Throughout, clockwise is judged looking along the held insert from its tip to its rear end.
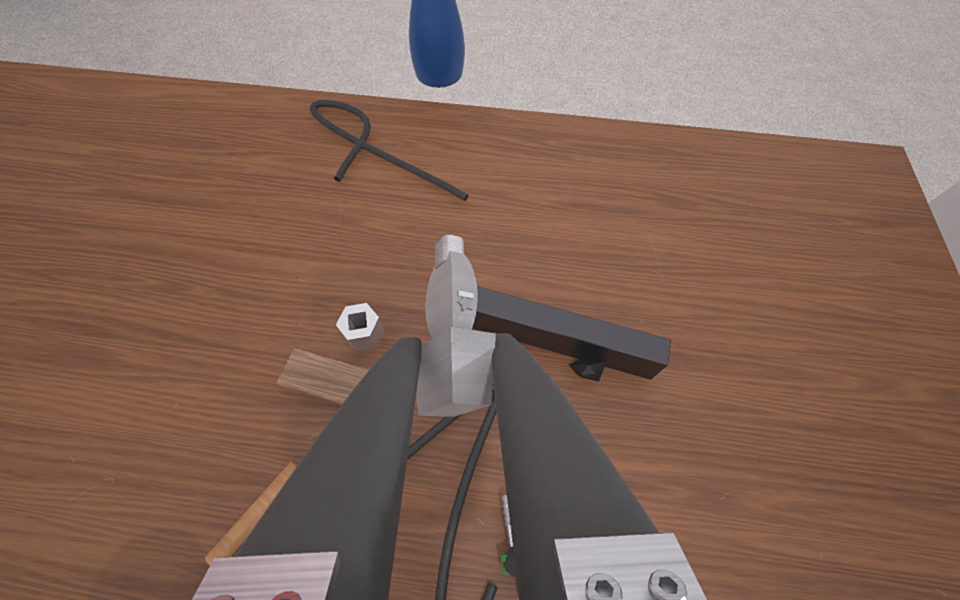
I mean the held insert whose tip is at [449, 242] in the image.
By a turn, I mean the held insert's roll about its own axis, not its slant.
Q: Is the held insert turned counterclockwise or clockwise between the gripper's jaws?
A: counterclockwise
